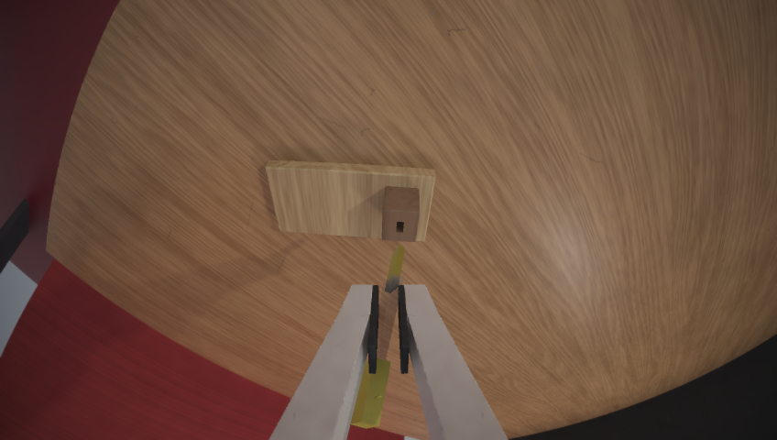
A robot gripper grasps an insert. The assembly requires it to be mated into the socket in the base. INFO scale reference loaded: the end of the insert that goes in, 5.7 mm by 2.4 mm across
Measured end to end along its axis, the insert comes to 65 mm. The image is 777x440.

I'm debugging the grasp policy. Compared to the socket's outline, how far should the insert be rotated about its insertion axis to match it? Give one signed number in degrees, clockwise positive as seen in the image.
-24°
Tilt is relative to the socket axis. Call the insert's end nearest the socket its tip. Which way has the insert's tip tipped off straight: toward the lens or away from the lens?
Toward the lens, by 2°.
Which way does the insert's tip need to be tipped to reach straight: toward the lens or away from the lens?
Away from the lens, by 2°.
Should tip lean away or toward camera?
away
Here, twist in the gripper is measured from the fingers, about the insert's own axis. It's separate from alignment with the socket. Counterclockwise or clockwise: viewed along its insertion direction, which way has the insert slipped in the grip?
It has slipped clockwise in the grip.
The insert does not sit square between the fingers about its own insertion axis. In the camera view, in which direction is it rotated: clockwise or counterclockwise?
Clockwise
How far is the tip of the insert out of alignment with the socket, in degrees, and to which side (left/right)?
6 degrees, right
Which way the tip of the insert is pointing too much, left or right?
It points too much to the right.
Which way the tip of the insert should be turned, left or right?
It should be turned to the left.
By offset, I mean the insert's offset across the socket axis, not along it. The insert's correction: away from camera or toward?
Away from the camera.
